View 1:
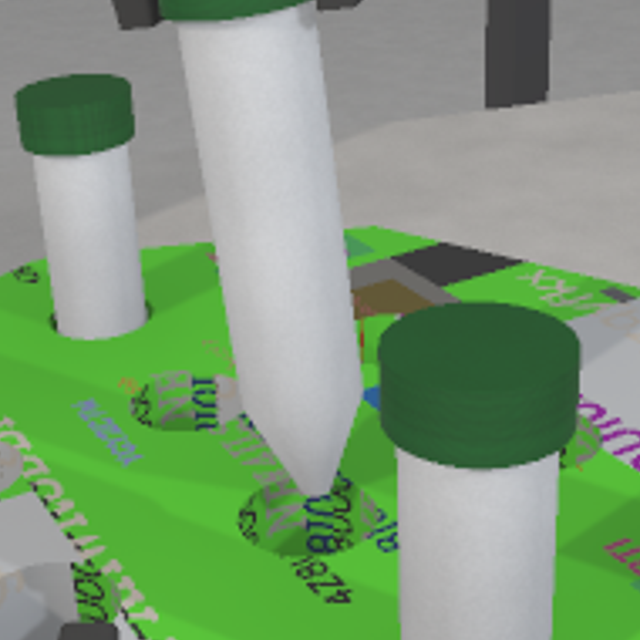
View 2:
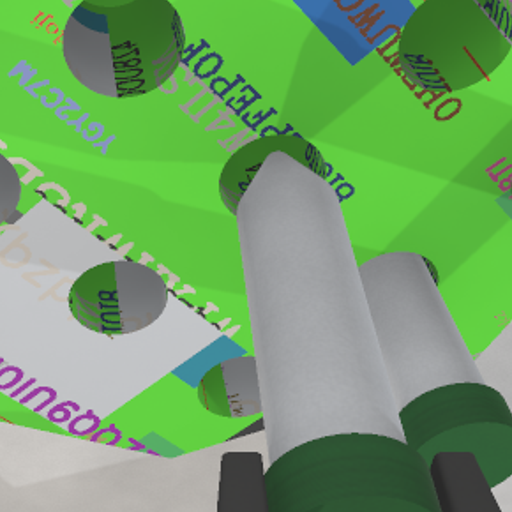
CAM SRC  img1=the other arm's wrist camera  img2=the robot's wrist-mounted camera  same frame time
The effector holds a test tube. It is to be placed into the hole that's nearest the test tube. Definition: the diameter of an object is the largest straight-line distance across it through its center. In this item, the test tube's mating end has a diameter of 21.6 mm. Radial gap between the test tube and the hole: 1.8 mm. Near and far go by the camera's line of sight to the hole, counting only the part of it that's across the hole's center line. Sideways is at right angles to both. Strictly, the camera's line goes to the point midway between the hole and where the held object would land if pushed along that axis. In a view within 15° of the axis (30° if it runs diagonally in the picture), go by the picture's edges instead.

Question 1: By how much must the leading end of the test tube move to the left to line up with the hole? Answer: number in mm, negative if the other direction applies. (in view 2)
2.4

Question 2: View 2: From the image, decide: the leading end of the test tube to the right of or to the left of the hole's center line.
right

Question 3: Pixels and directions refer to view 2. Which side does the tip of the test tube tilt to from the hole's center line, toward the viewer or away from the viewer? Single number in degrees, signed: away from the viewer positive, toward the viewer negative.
2

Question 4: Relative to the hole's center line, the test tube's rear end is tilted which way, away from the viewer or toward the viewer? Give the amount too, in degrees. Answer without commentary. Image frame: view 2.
toward, 2°

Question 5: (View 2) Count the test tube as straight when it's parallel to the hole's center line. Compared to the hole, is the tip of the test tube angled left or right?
Right.

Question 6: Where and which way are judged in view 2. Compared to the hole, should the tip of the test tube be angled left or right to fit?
Left.

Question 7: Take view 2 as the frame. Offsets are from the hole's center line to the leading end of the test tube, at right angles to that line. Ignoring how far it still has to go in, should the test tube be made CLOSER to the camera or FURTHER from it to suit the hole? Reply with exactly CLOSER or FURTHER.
FURTHER

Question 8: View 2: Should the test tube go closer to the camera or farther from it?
Farther

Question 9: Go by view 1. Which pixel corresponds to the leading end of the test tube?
[316, 488]

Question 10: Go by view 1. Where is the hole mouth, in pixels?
[307, 515]

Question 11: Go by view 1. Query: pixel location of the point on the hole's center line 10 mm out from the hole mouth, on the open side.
[304, 468]

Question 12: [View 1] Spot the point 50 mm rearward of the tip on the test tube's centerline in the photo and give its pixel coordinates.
[278, 234]

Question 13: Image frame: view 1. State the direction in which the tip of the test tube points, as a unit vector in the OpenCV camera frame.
[0.16, 0.90, 0.41]

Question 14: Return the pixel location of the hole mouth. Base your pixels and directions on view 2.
[272, 180]

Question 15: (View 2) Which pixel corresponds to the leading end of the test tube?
[277, 161]

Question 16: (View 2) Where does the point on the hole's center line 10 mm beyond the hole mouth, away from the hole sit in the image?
[281, 206]

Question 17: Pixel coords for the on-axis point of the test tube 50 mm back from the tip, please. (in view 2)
[308, 312]

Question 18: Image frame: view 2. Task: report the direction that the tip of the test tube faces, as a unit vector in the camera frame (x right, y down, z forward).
[0.00, -0.64, 0.77]

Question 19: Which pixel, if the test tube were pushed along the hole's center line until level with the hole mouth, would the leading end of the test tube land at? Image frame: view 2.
[275, 157]

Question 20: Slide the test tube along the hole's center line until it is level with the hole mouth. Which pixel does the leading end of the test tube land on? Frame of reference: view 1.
[316, 495]
